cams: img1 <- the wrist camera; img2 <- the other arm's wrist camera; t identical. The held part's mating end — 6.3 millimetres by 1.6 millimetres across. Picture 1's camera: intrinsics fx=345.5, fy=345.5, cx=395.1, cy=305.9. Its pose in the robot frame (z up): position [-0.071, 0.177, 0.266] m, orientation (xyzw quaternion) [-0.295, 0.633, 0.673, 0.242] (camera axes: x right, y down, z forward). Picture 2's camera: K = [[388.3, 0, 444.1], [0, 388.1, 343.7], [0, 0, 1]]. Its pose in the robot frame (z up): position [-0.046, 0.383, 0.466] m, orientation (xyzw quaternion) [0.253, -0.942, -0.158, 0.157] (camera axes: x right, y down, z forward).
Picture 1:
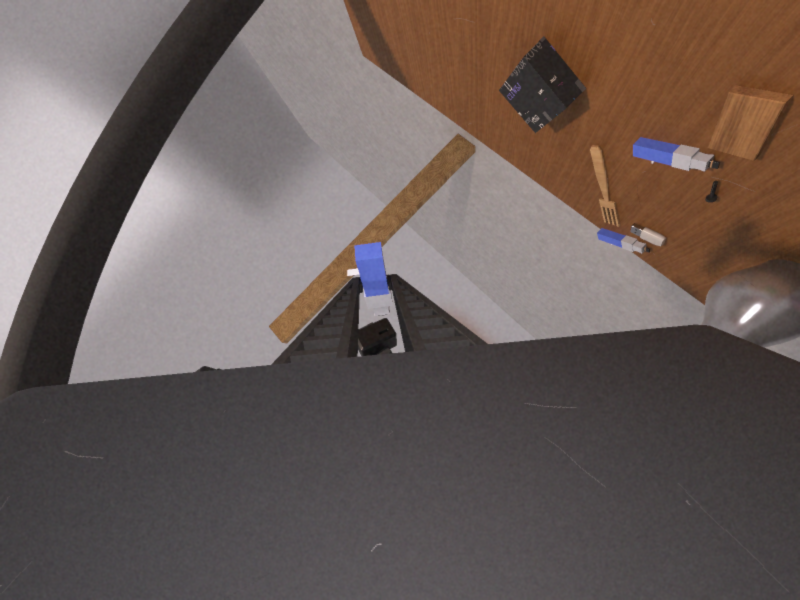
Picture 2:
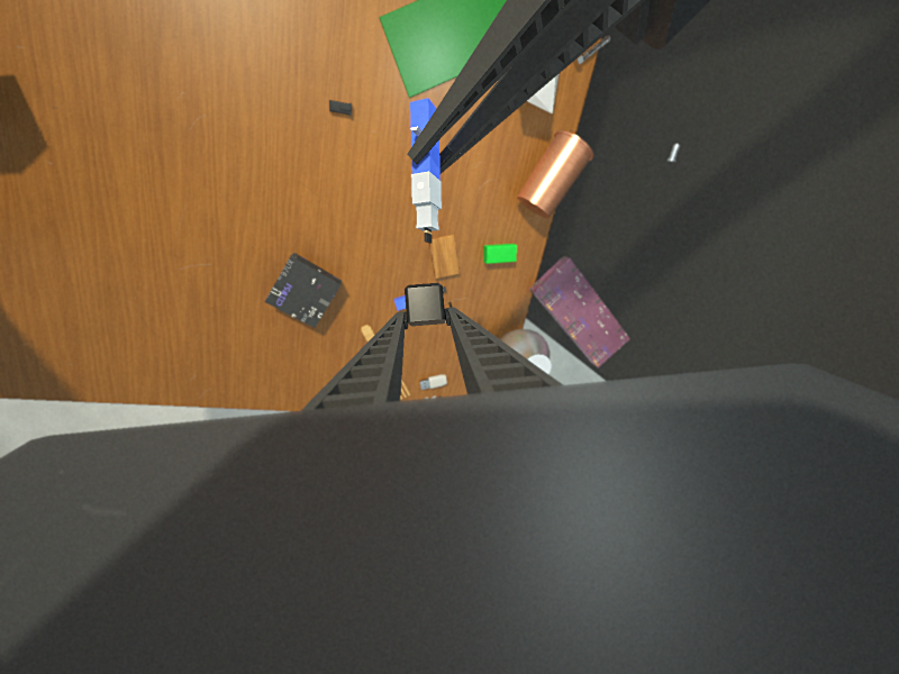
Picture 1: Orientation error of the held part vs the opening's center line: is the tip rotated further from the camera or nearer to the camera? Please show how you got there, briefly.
Tip at (382, 314)
50 mm back along its center line: (371, 266)
If it were straight, that would be at (378, 258)
The difference has a component of 6.8 px nearer to the camera
At about 1.53 px/mm, that's 6.8 / 1.53 = 4.4 mm
Its rear end leans asin(4.4 / 50) = 5° that way, so its tip points further from the camera
So: further

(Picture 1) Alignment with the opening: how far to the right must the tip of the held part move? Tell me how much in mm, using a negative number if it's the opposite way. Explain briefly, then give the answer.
Tip at (382, 314), opening at (383, 331)
Gap along the axis ≈ 22.6 mm
Pushed straight in, it lands at (384, 332)
Its miss has a component of 0.8 px to the right
Scale that way ≈ 1.5 px/mm
Offset = 0.8 / 1.5 = 0.5 mm
So: -0.5

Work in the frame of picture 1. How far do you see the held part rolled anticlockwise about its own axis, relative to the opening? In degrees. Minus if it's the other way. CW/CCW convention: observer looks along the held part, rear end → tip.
-22

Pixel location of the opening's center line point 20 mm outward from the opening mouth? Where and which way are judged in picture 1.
(382, 315)

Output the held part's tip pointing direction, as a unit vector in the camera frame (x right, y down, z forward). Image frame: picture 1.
[0.08, 0.49, 0.87]

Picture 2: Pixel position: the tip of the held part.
(428, 242)

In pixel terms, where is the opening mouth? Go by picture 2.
(429, 289)

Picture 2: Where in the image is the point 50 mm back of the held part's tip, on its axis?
(425, 133)

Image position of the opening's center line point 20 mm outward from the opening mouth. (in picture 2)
(426, 248)

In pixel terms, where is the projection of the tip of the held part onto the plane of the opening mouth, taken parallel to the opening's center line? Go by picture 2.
(432, 289)
